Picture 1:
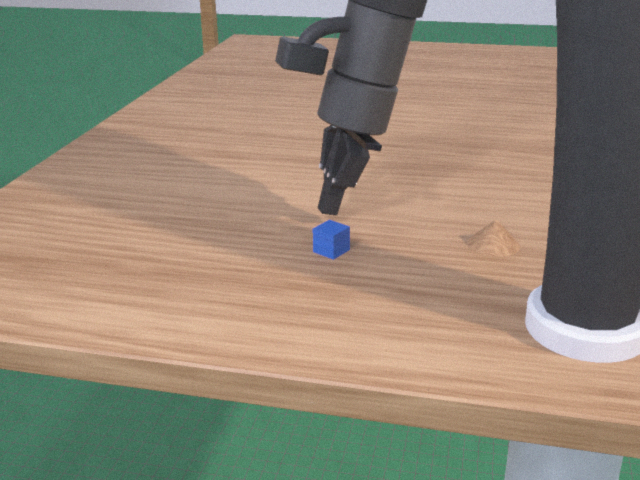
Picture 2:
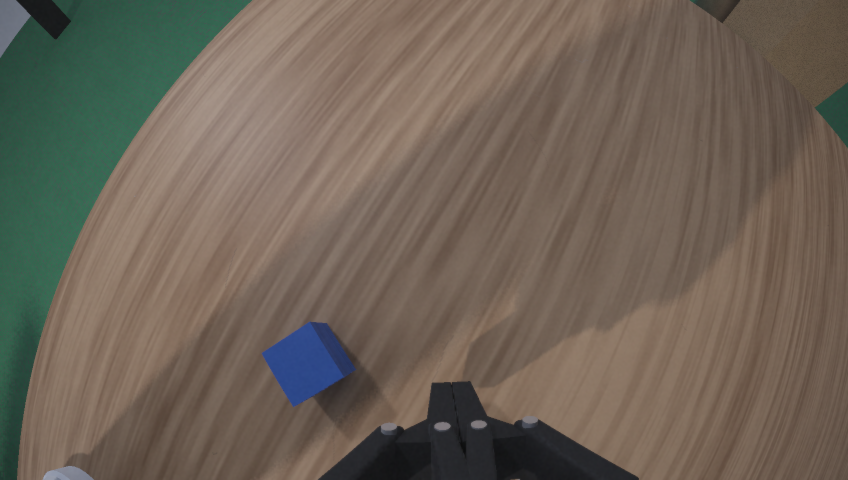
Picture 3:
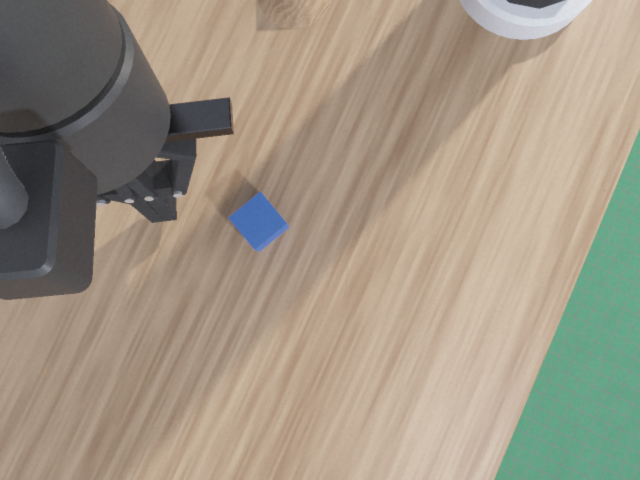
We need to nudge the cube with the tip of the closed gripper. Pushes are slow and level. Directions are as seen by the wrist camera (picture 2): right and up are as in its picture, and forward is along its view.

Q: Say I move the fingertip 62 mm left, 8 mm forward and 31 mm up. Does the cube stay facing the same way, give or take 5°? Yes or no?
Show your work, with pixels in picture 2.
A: The push goes from [451, 400] to [298, 316].
In picture 2, it goes mostly left.
The center of mass is at [310, 362].
The push's line passes above the center of mass.
Pushing left, above the center of mass, turns it counterclockwise.
Answer: No
